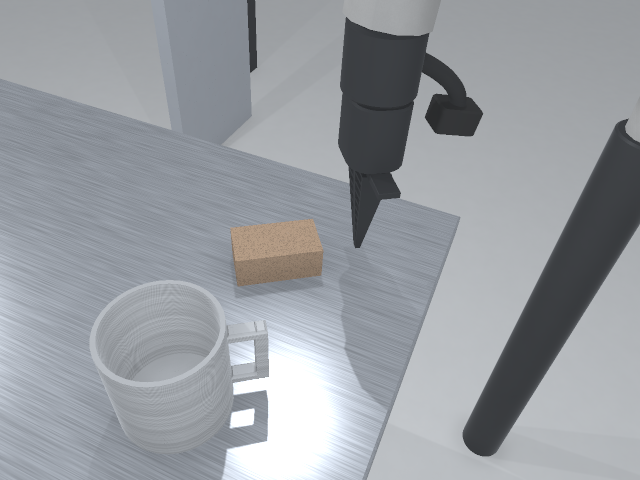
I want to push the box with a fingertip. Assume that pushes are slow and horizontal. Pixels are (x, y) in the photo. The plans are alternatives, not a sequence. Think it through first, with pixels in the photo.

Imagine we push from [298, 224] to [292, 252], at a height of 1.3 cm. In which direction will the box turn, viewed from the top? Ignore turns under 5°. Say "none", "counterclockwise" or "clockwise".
Center of mass: [276, 251]
Looking along the push, its line passes 1.5 cm left of the center of mass.
Pushing on the left turns it clockwise.
Answer: clockwise

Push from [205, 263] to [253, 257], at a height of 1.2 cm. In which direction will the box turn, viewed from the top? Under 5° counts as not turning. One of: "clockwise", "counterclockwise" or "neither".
Center of mass: [276, 251]
Looking along the push, its line passes 0.1 cm left of the center of mass.
That leaves almost no lever to turn it.
Answer: neither

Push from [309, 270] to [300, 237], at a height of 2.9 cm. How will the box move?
Center of mass: [276, 251]
Looking along the push, its line passes 2.4 cm right of the center of mass.
Pushing on the right turns it counterclockwise.
Answer: It slides, and turns counterclockwise by about 30° (seen from above).

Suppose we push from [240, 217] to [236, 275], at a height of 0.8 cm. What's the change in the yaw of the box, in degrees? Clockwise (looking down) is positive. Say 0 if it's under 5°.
Center of mass: [276, 251]
Looking along the push, its line passes 3.7 cm right of the center of mass.
Pushing on the right turns it counterclockwise.
Answer: -44

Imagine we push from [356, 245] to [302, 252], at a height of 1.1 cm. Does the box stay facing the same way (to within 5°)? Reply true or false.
Center of mass: [276, 251]
Looking along the push, its line passes 0.1 cm right of the center of mass.
That leaves almost no lever to turn it.
Answer: true
